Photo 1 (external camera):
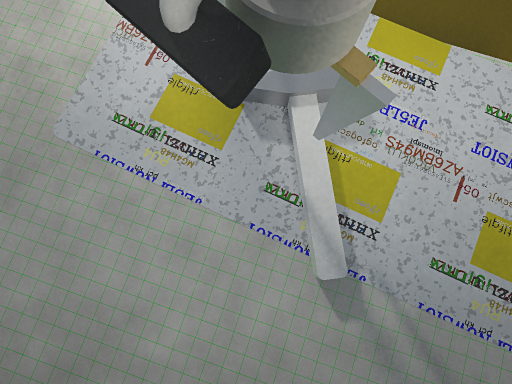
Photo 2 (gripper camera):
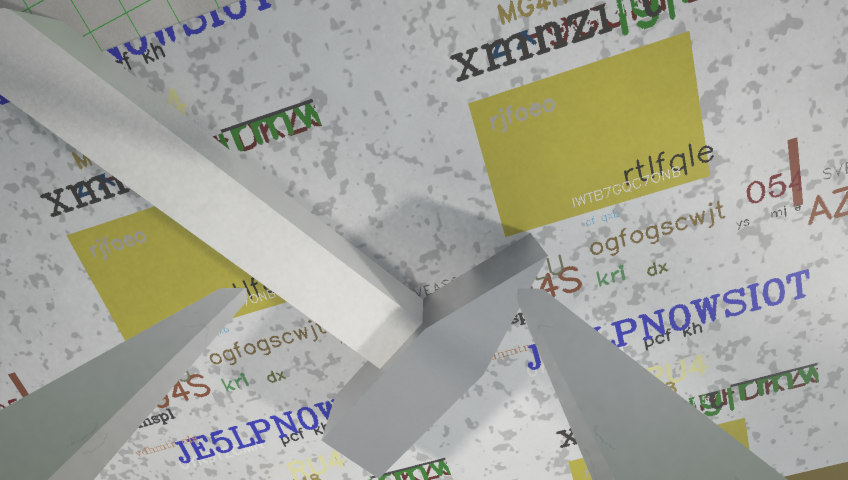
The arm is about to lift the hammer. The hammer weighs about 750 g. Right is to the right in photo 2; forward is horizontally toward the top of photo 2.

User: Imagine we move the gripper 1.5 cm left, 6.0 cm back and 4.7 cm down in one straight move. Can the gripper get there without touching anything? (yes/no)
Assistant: no

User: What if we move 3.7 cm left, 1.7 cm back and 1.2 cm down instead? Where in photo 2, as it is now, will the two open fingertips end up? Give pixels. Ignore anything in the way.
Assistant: (151, 327) and (391, 328)

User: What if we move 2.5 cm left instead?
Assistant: (161, 293) and (431, 293)

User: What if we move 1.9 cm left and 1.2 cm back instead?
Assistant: (186, 330) and (449, 331)

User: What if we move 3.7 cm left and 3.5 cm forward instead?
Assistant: (94, 173) and (385, 173)

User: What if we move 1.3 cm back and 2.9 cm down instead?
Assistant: (281, 293) and (500, 294)

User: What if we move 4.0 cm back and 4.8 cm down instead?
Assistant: (300, 335) and (490, 335)

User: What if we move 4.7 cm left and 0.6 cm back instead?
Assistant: (89, 309) and (354, 310)

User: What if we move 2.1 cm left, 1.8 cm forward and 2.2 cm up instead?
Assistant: (111, 261) and (446, 261)
